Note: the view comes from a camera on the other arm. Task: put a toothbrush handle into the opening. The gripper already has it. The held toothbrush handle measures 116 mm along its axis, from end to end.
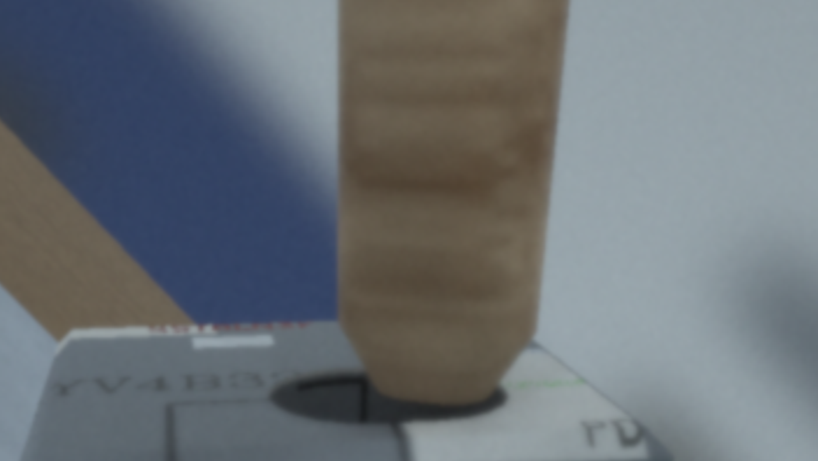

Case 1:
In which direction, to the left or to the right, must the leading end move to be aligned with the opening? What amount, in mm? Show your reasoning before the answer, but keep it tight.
Leading end at (433,388), opening at (388,392)
Gap along the axis ≈ 0.2 mm
Pushed straight in, it lands at (433,391)
Its miss has a component of 45.0 px to the right
Scale that way ≈ 15.98 px/mm
Offset = 45.0 / 15.98 = 2.8 mm
=> Left, 2.8 mm
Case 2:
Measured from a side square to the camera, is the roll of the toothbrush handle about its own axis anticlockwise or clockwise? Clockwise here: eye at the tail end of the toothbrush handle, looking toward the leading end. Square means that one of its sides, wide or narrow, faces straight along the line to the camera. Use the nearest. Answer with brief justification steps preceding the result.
Across its leading end, its midline runs from (378,382) to (489,394)
Square to the camera, that would run from (375,387) to (491,390)
So it's rolled about 15° clockwise
=> Clockwise
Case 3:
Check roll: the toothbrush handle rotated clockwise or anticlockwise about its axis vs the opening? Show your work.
Across its leading end, its midline runs from (378,382) to (489,394)
Matched to the opening, that would run from (376,391) to (489,385)
So it's rolled about 30° clockwise
=> Clockwise
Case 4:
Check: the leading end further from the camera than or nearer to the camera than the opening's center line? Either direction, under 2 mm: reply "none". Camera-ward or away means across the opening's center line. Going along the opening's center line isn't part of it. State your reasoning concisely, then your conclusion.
Leading end at (433,388), opening at (388,392)
Gap along the axis ≈ 0.2 mm
Pushed straight in, it lands at (433,391)
Its miss has a component of 2.4 px further from the camera
Scale that way ≈ 4.83 px/mm
Offset = 2.4 / 4.83 = 0.5 mm
=> none
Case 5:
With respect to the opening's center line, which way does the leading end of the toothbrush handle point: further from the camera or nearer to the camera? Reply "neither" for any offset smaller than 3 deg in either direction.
neither
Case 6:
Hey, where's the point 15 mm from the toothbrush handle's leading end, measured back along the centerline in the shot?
(446,123)
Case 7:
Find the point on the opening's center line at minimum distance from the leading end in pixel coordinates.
(388,389)
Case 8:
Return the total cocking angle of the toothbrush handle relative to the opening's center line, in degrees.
1 deg
